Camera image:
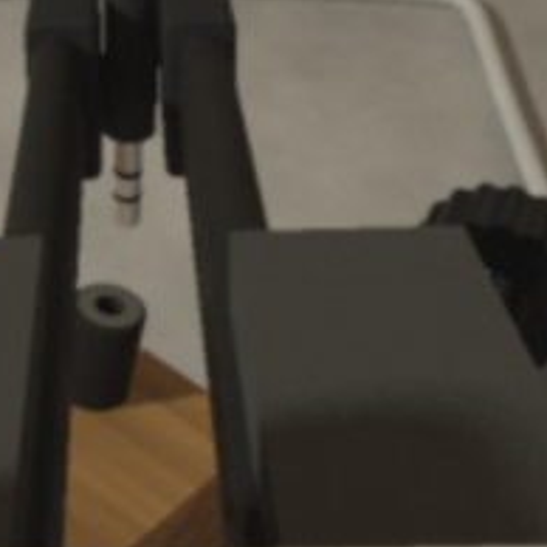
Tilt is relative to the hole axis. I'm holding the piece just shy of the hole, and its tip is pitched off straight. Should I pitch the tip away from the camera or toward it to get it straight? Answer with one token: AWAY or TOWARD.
TOWARD

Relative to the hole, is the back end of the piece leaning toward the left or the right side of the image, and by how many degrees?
Toward the left side, 9 degrees
